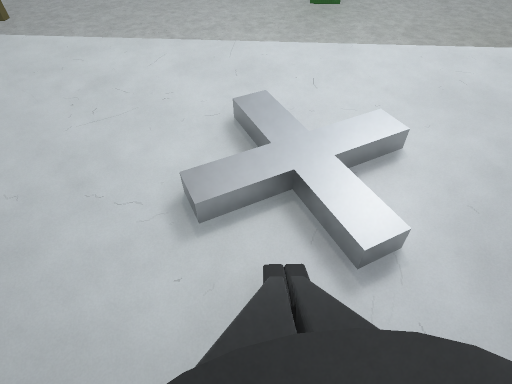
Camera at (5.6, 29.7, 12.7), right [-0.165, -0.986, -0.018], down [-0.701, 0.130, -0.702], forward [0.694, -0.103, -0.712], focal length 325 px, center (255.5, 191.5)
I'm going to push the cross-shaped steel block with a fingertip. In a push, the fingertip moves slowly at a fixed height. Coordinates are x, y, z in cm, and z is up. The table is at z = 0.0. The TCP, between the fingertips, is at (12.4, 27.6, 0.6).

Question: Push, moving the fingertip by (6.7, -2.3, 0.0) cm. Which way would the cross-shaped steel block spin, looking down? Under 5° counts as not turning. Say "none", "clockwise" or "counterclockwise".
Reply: none

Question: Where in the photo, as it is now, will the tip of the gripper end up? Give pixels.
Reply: (297, 164)

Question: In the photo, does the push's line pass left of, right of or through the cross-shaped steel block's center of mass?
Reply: Through it
